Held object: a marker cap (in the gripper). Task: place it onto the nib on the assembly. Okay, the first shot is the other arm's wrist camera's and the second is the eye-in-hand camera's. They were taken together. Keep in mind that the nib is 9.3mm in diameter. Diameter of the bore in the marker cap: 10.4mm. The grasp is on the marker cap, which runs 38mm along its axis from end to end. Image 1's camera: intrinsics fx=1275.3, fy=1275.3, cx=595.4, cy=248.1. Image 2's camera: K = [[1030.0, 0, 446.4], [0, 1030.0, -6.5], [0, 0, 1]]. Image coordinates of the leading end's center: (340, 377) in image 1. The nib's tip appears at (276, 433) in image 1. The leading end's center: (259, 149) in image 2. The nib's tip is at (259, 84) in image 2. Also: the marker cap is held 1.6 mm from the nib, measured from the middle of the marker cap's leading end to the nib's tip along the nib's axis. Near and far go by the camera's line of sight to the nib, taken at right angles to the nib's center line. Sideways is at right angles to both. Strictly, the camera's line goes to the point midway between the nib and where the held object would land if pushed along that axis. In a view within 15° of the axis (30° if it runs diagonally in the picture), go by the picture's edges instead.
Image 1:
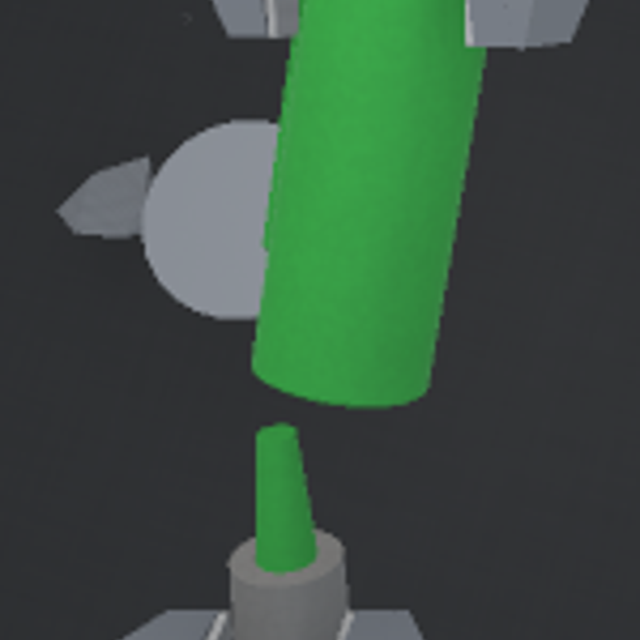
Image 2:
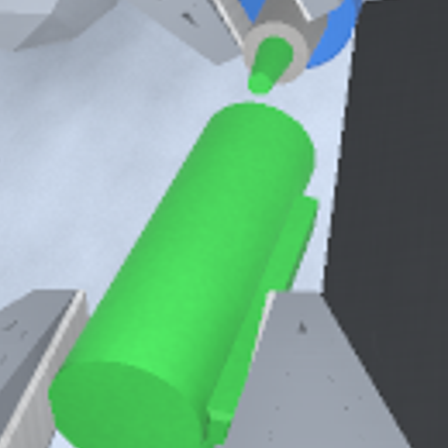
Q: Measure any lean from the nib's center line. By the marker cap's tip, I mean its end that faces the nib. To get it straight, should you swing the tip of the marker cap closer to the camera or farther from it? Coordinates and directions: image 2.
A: farther

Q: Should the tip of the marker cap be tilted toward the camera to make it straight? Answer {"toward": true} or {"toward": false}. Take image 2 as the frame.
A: {"toward": false}

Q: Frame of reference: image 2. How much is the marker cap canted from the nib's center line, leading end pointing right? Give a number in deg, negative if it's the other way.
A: 1

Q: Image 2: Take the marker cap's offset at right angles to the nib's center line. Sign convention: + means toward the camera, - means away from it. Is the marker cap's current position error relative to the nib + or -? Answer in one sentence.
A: The error is -.

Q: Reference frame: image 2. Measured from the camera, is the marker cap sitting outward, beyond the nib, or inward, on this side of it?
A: Outward
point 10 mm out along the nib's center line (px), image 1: (265, 304)
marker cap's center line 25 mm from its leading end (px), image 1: (391, 57)
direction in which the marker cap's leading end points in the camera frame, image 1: [-0.19, 0.96, 0.19]
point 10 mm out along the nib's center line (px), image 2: (241, 119)
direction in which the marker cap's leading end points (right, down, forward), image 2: [0.14, -0.46, 0.88]
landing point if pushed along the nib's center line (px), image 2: (262, 143)
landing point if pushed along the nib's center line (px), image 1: (341, 395)
